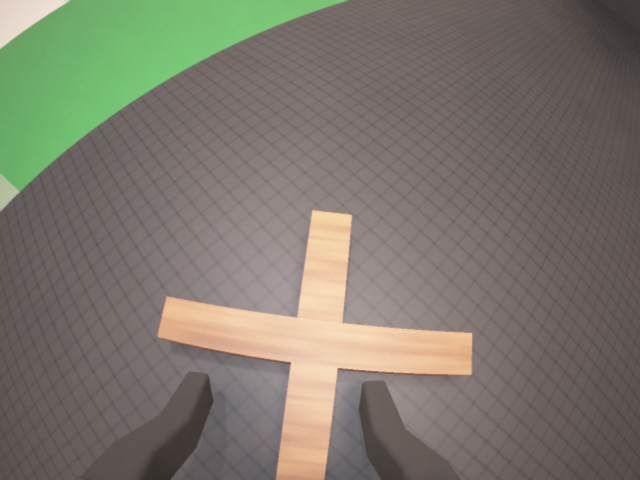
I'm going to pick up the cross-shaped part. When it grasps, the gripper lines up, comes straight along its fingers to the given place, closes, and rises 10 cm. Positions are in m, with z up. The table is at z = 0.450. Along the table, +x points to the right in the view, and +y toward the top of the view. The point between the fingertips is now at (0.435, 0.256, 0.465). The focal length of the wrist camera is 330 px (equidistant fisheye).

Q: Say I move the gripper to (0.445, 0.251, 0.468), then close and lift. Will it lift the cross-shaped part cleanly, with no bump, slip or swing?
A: No.

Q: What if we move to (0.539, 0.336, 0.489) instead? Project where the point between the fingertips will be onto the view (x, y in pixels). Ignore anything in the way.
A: (532, 176)
